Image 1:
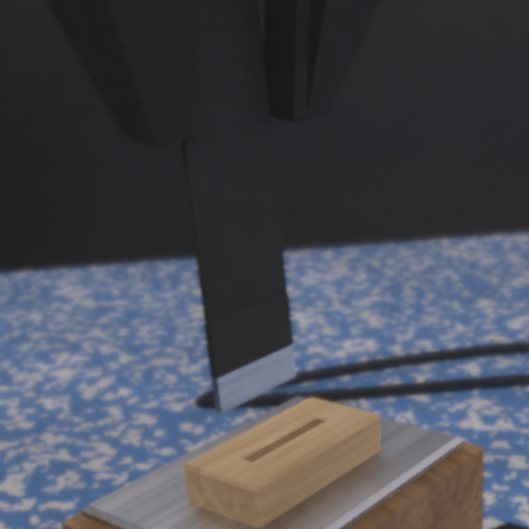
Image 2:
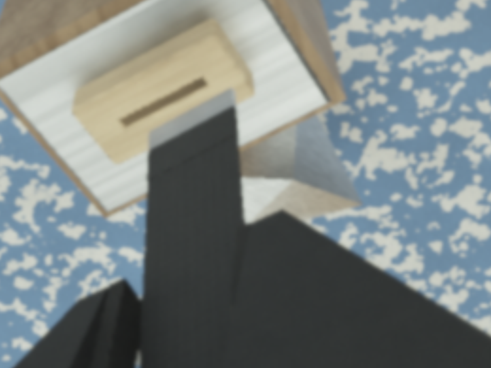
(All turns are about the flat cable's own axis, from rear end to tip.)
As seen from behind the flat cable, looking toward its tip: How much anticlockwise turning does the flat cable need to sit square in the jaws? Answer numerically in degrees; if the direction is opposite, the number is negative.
-4
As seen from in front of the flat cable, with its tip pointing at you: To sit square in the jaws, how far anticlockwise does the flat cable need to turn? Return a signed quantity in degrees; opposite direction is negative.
4
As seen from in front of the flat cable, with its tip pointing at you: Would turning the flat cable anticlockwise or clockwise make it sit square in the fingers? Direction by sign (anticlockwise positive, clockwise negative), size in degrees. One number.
4
